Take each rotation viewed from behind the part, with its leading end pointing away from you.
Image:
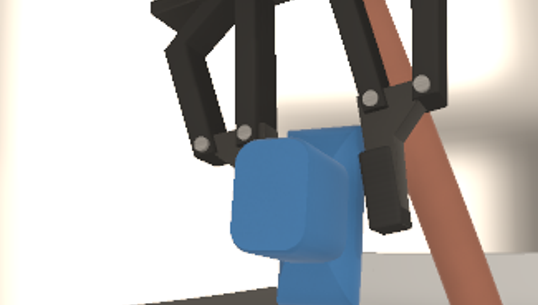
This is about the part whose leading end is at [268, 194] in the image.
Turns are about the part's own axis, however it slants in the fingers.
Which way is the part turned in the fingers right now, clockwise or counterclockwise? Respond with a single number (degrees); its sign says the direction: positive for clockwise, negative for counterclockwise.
-10
